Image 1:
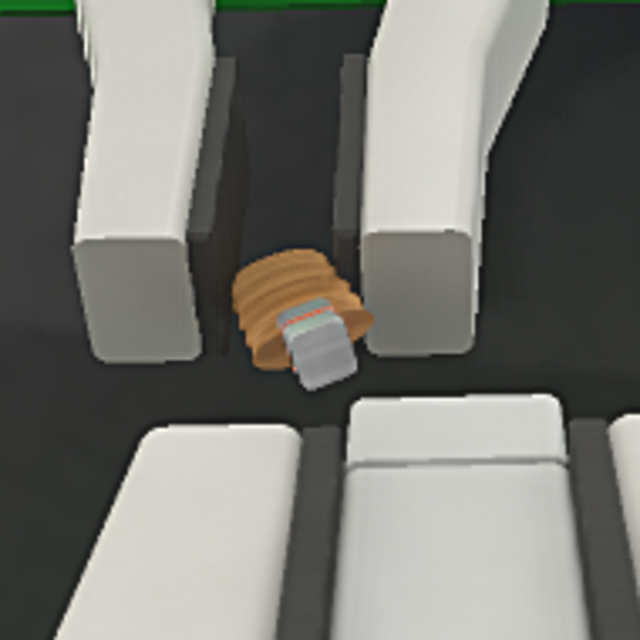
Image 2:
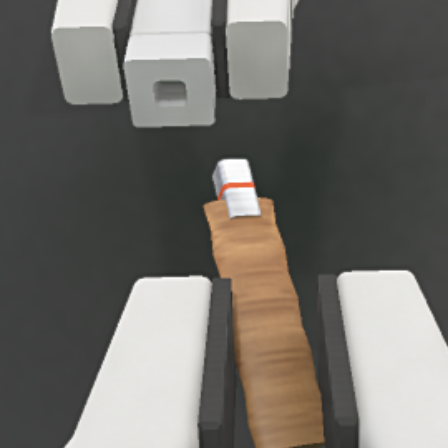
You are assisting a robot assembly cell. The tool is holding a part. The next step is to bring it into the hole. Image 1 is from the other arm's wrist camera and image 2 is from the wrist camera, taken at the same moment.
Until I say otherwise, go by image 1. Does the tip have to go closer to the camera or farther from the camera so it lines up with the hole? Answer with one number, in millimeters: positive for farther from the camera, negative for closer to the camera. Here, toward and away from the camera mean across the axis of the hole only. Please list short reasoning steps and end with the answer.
Image 1: tip at [323, 355], hole at [457, 488]
Image 2: tip at [230, 167], hole at [170, 93]
Let g be the gap along the axis, d the offset away from image 1's camera, and s the offset to the right in image 1
s ≈ -9.5 mm
In image 1 it looks 9.5 mm out along the axis: 0.55 g - 0.83 d - 0.07 s = 9.5
In image 2 it looks 9.1 mm out along the axis: 0.61 g + 0.76 d + 0.22 s = 9.1
Solving: g = 17.3 mm, d = 0.8 mm
So: -0.8

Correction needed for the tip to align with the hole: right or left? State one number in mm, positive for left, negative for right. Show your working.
Tip at [323, 355], hole at [457, 488]
Gap along the axis ≈ 17.3 mm
Pushed straight in, it lands at [305, 493]
Its miss has a component of 151.9 px left
Scale that way ≈ 15.99 px/mm
Offset = 151.9 / 15.99 = 9.5 mm
So: -9.5

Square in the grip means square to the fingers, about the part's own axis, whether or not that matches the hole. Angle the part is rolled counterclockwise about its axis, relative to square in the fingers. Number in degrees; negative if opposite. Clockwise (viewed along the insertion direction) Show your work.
Across its tip, its midline runs from [294, 366] to [351, 344]
Square in the fingers, that would run from [292, 357] to [353, 353]
So it's rolled about 17° clockwise
So: -17

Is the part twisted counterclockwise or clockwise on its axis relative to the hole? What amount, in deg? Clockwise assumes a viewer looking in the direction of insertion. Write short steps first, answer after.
Across its tip, its midline runs from [294, 366] to [351, 344]
Matched to the hole, that would run from [292, 358] to [353, 352]
So it's rolled about 15° clockwise
So: Clockwise, 15 degrees

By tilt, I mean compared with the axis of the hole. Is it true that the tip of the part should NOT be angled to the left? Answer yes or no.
no

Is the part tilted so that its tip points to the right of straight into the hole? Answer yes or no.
yes

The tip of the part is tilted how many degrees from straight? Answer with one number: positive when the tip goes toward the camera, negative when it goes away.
+18°
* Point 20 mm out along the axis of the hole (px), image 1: [454, 332]
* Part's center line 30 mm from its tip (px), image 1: [281, 284]
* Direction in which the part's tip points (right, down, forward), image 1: [0.21, -0.01, -0.98]
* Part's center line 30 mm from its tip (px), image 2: [280, 383]
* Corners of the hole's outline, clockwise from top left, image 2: [152, 81], [185, 80], [187, 105], [155, 106]
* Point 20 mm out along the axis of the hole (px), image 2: [158, 183]
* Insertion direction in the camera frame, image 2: [-0.02, -0.61, 0.80]
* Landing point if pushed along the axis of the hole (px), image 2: [232, 92]
